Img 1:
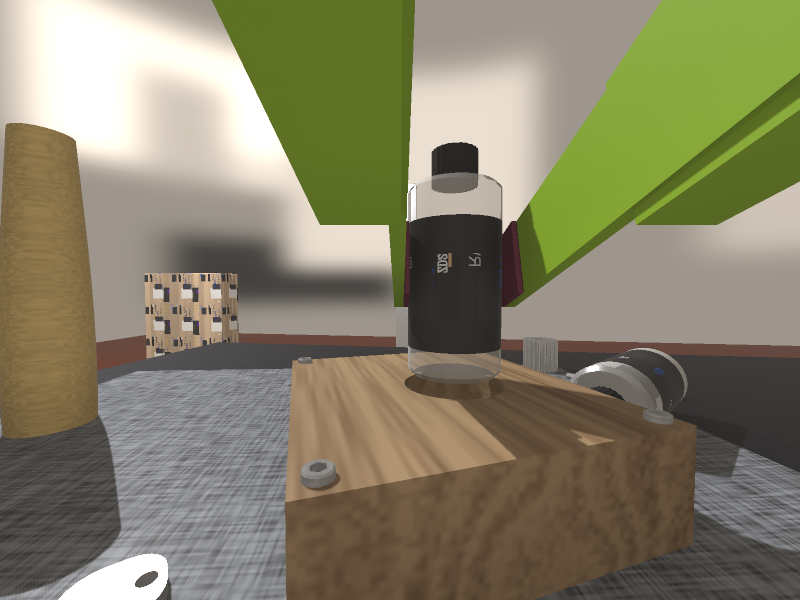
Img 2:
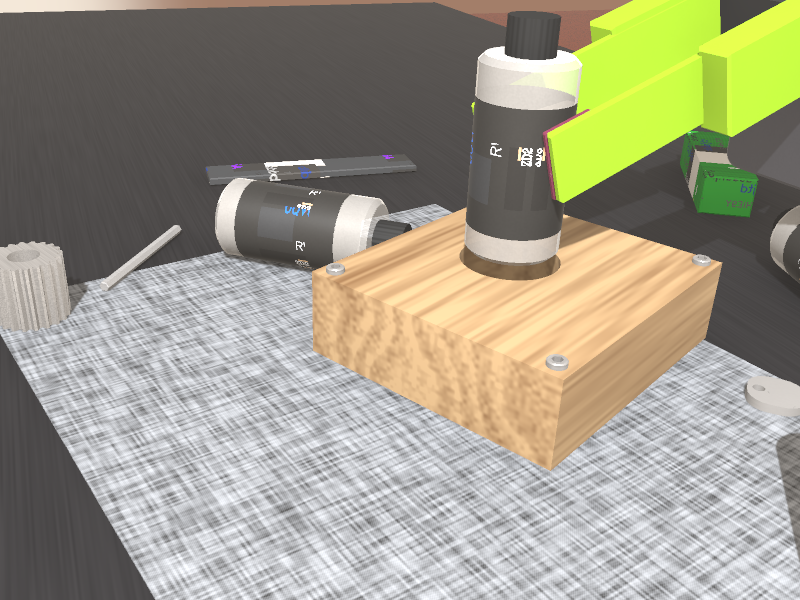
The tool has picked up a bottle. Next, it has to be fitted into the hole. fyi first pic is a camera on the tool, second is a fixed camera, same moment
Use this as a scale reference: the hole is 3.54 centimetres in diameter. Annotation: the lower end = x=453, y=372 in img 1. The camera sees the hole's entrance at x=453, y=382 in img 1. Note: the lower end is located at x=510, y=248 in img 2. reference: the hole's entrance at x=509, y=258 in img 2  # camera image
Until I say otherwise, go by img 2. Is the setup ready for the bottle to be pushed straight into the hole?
Yes. It's lined up and straight, so push it straight in.
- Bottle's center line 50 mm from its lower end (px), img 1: x=454, y=233
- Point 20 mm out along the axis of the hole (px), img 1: x=453, y=327
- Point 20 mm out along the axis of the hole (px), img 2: x=515, y=205
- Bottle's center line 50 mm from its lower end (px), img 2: x=525, y=106
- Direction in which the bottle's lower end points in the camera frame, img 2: [-0.04, 0.89, 0.45]
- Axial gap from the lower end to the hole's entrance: 4 mm
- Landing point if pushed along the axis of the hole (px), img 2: x=509, y=258
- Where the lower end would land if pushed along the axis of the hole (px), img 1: x=453, y=382
